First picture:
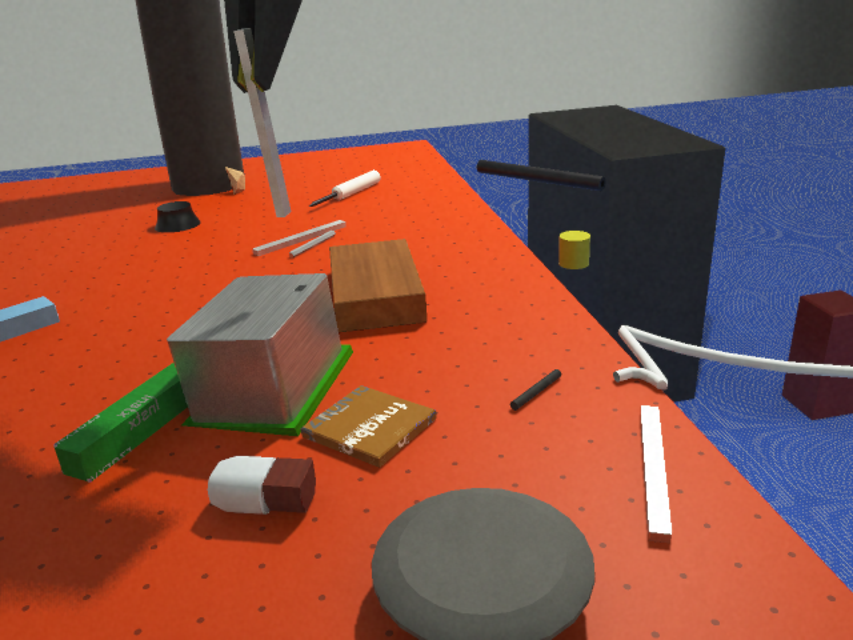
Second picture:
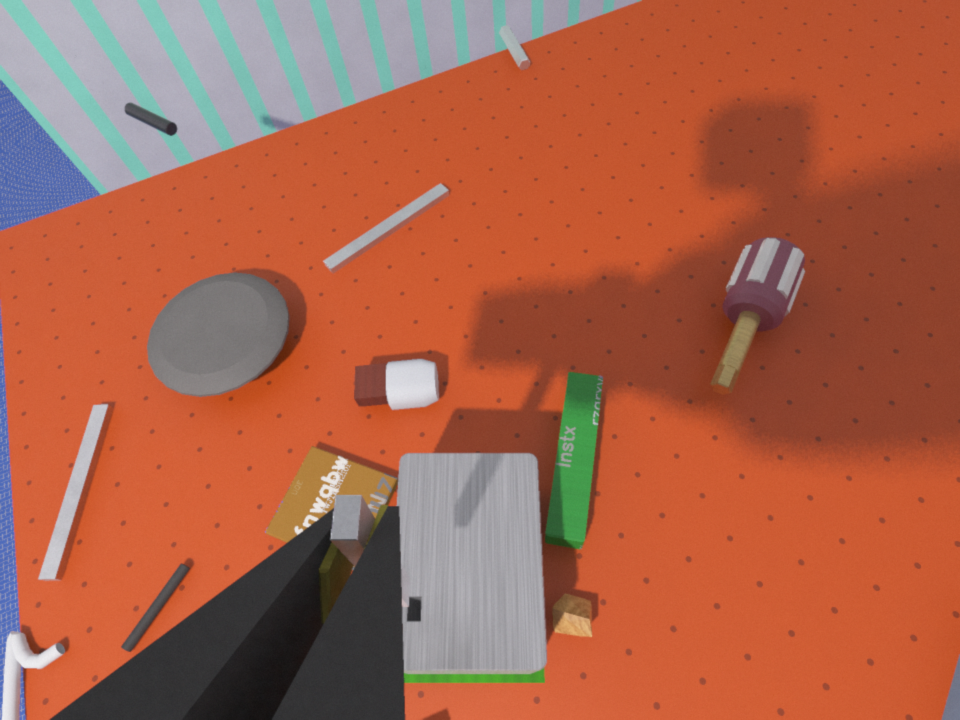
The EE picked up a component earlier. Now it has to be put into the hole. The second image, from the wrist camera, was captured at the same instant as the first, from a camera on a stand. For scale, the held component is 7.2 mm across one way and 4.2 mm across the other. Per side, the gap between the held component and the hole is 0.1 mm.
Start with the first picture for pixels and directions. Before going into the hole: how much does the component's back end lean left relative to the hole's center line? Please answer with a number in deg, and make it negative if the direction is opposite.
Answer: +0.2
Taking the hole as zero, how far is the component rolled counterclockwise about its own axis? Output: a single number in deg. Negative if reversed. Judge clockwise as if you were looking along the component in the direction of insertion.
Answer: 0.0
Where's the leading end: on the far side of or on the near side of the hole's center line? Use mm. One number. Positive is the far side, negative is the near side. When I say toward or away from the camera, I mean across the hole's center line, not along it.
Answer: 0.0
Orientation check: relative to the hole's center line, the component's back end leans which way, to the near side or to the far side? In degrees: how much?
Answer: near side, 0.4°
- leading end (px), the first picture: (284, 214)
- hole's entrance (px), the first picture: (300, 287)
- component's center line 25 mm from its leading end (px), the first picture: (271, 160)
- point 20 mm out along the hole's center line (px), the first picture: (291, 248)
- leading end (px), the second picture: (401, 592)
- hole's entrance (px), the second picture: (414, 608)
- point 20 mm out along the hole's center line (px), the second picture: (407, 600)
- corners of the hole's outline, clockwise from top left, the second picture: (408, 596), (421, 596), (420, 621), (406, 621)
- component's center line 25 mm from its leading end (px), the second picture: (389, 576)
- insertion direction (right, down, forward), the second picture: [0.00, 0.48, 0.88]
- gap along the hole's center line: 36.1 mm
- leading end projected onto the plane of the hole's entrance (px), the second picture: (414, 608)
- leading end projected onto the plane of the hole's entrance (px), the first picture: (300, 287)
